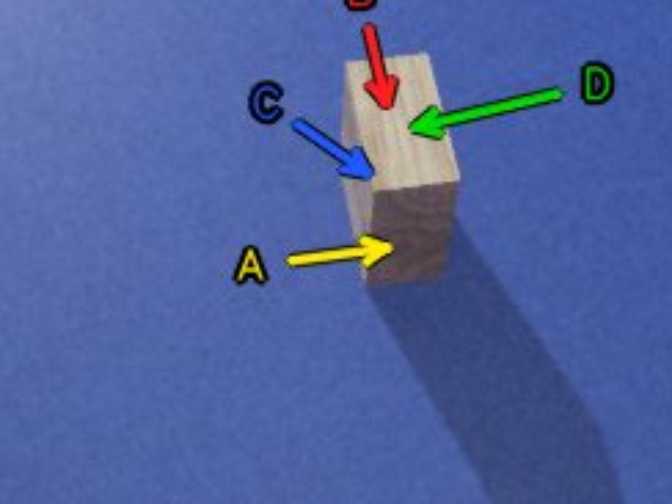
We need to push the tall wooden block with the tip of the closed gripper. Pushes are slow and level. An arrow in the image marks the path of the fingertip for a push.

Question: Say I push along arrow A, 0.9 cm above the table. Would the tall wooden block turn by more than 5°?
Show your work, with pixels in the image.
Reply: The push goes from (291, 260) to (386, 248).
In the image, it goes mostly right.
The center of mass is at (395, 172). Projected to the push's height, it's at (391, 207).
The push's line passes below the center of mass.
Pushing right, below the center of mass, turns it counterclockwise.
Answer: Yes.
